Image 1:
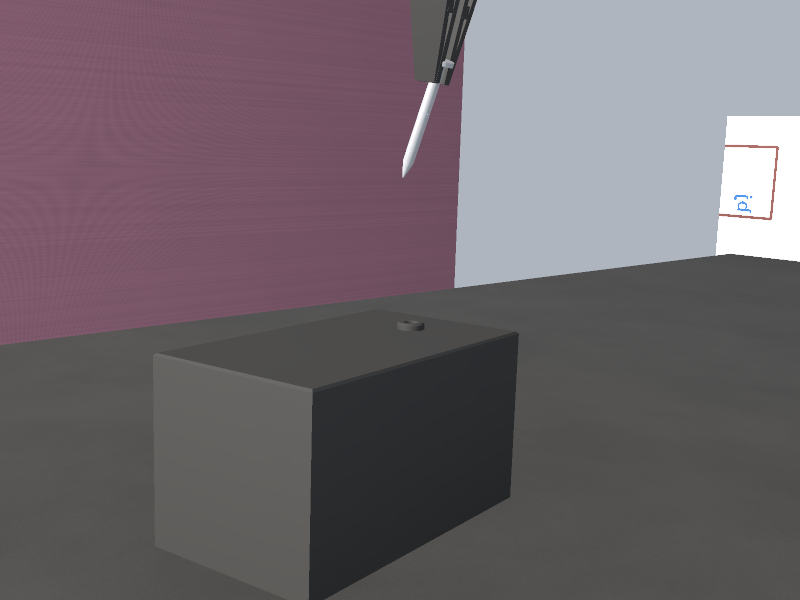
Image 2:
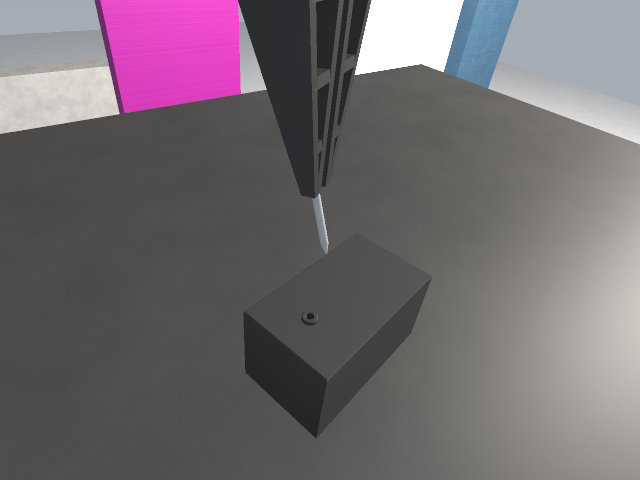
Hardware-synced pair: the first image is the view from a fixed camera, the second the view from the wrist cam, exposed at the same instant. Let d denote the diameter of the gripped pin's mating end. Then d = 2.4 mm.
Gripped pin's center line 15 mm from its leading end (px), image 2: [318, 209]
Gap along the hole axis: 32 mm

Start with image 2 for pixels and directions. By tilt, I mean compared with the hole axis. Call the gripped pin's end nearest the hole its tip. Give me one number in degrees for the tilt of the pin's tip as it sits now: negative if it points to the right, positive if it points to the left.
-16°

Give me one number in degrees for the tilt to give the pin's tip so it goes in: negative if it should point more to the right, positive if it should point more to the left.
+16°
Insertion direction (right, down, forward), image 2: [-0.10, 0.78, 0.62]
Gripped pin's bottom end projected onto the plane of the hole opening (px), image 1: [398, 320]

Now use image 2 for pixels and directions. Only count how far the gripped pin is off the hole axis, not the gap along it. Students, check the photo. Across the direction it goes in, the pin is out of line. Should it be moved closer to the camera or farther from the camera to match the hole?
Farther
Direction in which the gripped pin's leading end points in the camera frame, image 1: [-0.30, 0.88, 0.37]
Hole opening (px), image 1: [410, 321]
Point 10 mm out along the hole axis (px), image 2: [312, 297]
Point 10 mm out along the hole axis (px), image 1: [412, 277]
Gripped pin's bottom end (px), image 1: [403, 177]
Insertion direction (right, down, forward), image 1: [-0.03, 0.99, 0.16]

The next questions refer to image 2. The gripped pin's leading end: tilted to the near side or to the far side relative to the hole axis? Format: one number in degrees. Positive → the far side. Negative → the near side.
-13

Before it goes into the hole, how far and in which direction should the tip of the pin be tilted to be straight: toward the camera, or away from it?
13° away from the camera
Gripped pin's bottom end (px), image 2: [326, 254]
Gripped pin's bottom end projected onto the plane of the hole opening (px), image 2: [317, 321]
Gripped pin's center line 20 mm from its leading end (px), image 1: [432, 90]
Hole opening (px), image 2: [309, 316]

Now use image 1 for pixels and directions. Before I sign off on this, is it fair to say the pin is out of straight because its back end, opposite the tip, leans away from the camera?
No
